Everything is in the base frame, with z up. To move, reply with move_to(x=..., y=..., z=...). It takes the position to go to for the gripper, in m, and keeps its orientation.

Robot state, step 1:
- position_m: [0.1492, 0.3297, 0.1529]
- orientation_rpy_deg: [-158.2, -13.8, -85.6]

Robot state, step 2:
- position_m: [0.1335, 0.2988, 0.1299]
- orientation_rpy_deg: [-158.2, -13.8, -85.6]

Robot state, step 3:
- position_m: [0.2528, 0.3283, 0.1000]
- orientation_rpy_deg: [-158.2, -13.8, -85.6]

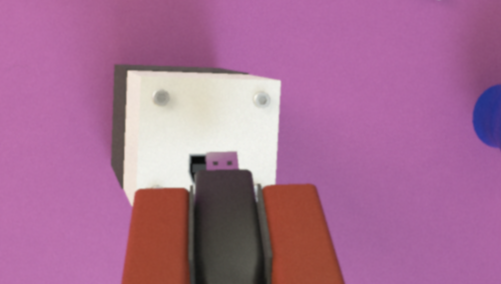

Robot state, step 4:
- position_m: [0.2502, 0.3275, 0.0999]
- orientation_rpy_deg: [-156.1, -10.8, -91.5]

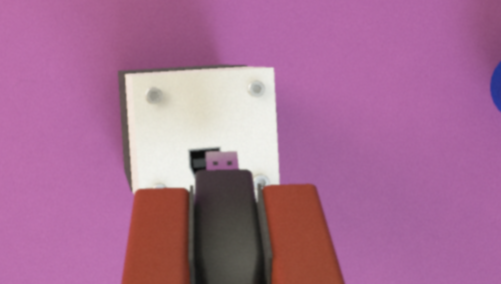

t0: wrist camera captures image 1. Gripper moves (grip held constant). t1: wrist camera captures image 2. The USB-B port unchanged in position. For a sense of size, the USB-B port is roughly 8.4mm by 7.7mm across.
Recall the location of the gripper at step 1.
[0.1492, 0.3297, 0.1529]

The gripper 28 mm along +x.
move_to(x=0.2782, y=0.3275, z=0.0999)
